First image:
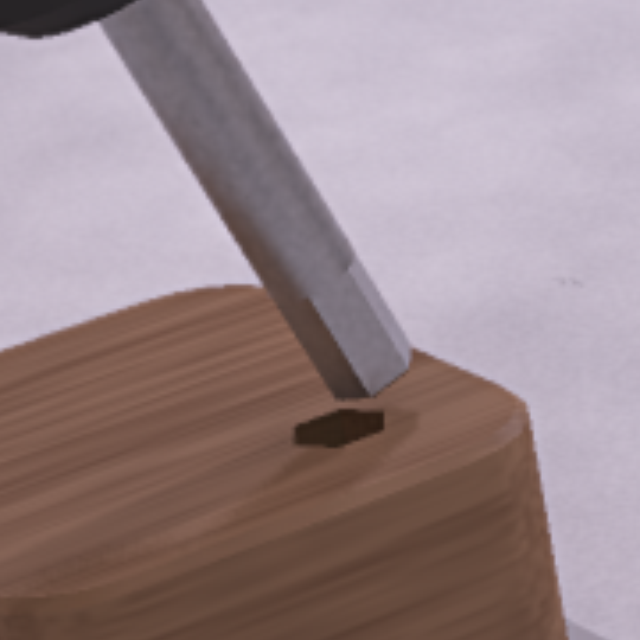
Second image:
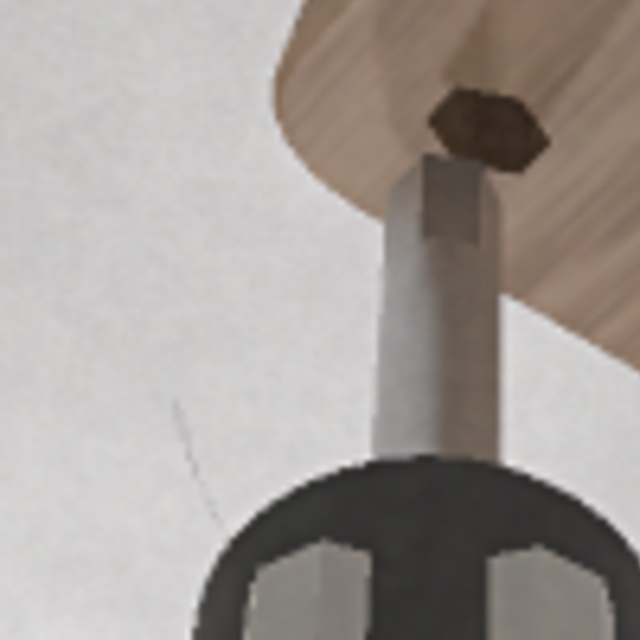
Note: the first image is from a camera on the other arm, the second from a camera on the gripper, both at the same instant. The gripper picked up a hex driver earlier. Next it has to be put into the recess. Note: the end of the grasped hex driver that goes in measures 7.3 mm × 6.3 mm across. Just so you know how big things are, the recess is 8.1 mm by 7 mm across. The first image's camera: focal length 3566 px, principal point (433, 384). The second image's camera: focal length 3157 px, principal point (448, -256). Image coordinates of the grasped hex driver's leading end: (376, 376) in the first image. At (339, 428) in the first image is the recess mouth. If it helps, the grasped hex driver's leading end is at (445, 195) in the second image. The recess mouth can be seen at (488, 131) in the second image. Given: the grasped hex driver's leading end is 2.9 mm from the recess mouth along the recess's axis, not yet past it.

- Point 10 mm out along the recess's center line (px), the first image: (315, 305)
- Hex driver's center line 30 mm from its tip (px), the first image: (178, 57)
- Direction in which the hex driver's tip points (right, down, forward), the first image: [0.47, 0.77, 0.43]
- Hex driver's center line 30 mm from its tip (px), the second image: (435, 505)
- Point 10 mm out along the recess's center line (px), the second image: (449, 252)
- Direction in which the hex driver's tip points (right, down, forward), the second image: [0.02, -0.42, 0.91]
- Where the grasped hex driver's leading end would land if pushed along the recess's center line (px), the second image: (456, 161)
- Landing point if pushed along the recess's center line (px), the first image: (383, 412)

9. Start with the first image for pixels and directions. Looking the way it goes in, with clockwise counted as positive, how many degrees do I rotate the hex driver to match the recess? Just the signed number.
-6

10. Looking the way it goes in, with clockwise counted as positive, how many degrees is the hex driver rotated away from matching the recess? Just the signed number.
+6

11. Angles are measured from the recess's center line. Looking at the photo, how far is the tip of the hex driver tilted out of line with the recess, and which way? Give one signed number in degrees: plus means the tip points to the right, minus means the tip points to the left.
19°

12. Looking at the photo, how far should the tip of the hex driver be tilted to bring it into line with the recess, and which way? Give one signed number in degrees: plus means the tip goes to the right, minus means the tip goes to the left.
-19°

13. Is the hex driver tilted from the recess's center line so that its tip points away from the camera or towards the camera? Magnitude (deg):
Away, 6°

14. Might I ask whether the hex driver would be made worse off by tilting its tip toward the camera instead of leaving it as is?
No

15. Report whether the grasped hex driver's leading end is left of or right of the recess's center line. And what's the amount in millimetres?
Right, 3.5 mm

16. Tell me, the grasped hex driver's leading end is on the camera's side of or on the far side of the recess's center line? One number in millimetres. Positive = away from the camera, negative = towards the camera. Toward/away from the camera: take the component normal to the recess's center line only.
1.6

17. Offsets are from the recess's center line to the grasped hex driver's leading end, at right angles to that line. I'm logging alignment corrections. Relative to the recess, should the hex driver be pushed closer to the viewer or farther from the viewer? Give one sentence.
It should be pushed closer to the viewer.
